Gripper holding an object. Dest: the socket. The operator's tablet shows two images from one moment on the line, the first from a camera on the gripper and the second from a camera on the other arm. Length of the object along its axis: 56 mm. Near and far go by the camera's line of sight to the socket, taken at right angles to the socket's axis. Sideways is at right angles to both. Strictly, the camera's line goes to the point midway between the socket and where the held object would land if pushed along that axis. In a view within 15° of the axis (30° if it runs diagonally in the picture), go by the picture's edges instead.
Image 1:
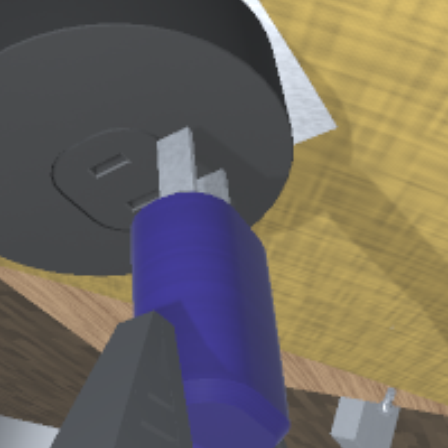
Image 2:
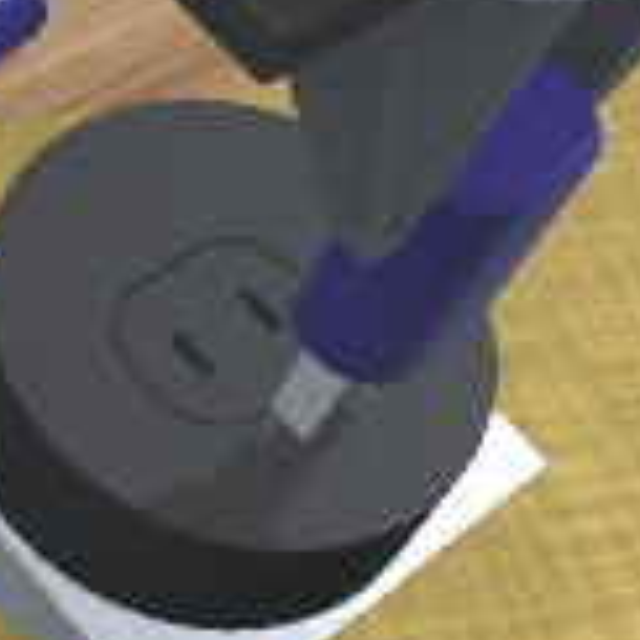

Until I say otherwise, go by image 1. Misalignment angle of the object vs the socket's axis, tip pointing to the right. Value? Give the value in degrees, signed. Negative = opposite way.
1
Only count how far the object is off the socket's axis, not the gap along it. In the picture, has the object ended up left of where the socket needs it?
No
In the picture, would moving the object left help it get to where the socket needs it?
Yes
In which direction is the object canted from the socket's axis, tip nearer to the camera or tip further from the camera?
Further
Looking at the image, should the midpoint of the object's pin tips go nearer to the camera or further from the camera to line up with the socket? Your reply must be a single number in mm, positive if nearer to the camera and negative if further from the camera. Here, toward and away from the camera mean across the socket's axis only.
-9.0
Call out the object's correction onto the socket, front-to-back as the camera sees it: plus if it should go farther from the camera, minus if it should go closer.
+9.0 mm
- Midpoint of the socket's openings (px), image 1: (127, 183)
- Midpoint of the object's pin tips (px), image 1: (192, 156)
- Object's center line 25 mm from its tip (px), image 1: (202, 263)
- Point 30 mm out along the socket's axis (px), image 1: (133, 313)
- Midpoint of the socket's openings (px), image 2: (226, 330)
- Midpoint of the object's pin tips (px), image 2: (323, 398)
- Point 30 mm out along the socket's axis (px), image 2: (300, 192)
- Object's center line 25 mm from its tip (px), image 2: (398, 285)
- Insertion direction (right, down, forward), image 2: [-0.27, 0.53, 0.80]
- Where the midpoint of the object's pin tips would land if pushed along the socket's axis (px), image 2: (316, 409)
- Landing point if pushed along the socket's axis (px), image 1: (191, 145)
